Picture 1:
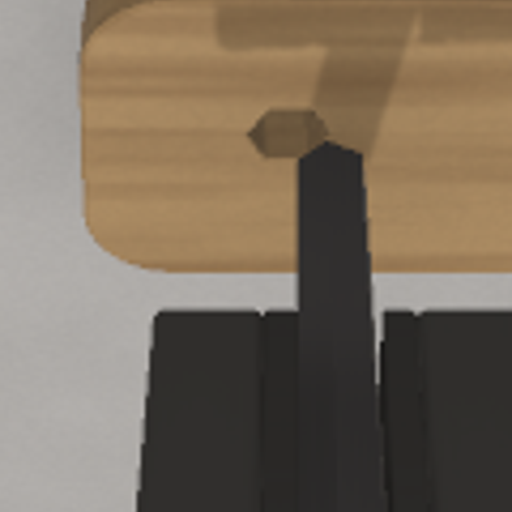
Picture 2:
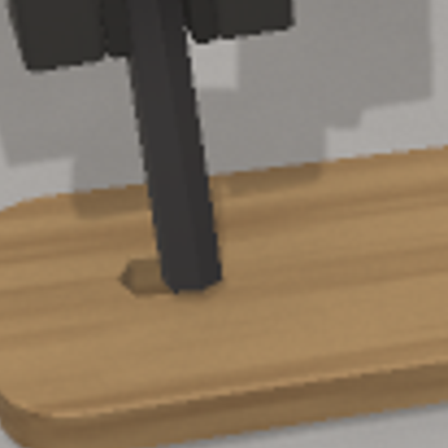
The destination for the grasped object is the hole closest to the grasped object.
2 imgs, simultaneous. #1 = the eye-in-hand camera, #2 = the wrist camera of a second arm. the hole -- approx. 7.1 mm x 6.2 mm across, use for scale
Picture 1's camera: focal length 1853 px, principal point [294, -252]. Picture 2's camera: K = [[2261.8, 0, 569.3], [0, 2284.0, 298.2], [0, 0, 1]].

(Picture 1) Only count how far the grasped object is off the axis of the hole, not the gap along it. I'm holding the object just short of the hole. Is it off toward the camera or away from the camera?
It's off away from the camera.
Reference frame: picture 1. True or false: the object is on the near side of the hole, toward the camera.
False
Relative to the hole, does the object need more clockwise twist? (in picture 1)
No.
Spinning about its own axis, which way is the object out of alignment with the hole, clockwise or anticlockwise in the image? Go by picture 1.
It's out clockwise.
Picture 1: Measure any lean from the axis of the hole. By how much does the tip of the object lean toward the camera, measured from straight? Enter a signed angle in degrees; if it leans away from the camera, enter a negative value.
-17°
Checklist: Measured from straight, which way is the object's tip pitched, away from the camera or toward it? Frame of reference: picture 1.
The tip is pitched 17° away from the camera.
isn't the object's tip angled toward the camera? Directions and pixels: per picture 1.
no
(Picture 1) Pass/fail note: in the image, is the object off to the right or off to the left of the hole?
Off to the right
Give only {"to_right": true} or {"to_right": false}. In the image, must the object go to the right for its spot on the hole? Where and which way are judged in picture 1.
{"to_right": false}
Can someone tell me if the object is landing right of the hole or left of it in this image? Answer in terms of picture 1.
It's landing right of it.
